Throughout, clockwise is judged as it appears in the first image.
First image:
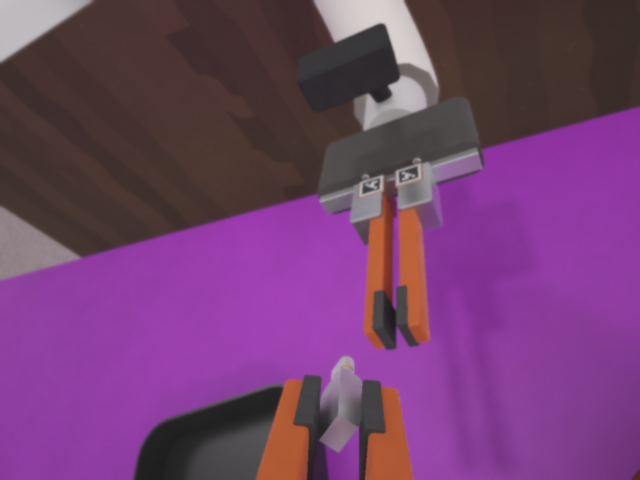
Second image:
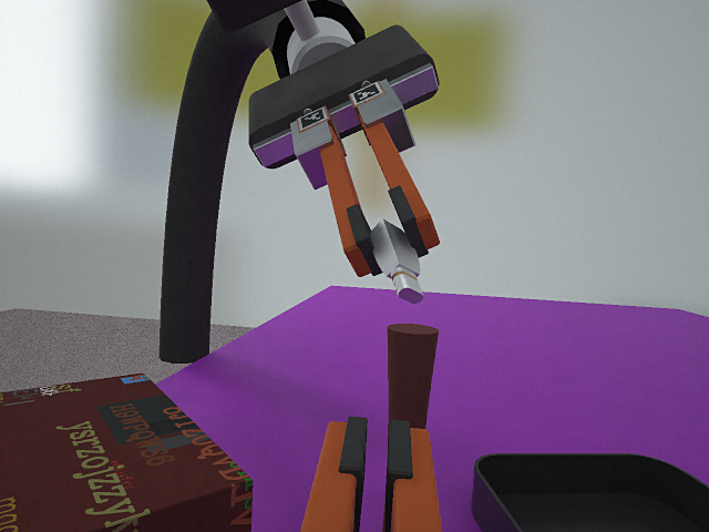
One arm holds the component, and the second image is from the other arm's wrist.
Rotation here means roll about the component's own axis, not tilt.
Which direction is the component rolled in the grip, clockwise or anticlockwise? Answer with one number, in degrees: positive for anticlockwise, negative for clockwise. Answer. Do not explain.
-30
